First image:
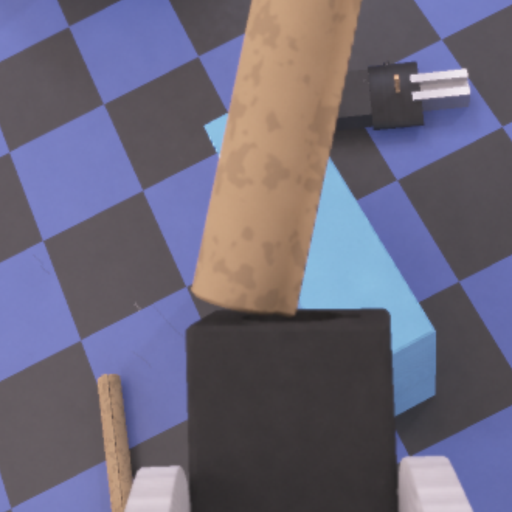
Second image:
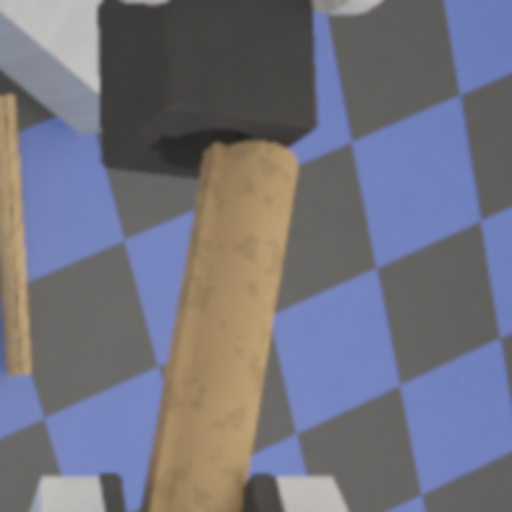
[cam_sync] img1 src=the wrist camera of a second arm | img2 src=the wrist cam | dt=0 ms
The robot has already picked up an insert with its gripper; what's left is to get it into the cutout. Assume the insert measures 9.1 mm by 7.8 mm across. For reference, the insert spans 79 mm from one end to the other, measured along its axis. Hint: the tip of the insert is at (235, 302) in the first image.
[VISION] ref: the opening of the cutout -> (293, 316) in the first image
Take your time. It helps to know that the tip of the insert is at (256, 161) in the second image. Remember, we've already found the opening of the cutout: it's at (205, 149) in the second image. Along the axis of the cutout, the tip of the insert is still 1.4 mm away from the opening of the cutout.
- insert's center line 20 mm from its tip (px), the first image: (283, 72)
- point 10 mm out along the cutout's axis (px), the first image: (289, 199)
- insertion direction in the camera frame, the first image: [0.03, 1.00, -0.09]
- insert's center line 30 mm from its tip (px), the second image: (208, 444)
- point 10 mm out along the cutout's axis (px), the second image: (209, 246)
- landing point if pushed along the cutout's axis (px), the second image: (256, 148)
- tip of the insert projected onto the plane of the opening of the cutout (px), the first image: (236, 318)
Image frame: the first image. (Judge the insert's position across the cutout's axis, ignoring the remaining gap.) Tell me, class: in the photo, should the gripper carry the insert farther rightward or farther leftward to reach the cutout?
It should carry it farther rightward.
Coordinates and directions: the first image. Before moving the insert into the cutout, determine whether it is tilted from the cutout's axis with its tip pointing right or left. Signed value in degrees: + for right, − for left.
-13.7
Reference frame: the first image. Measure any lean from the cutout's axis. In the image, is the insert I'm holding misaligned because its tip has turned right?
No
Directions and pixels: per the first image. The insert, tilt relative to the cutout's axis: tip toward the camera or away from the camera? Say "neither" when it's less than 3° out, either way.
away
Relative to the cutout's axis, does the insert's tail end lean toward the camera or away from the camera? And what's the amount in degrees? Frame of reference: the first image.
toward, 4.5°
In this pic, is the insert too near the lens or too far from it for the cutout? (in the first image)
Too near
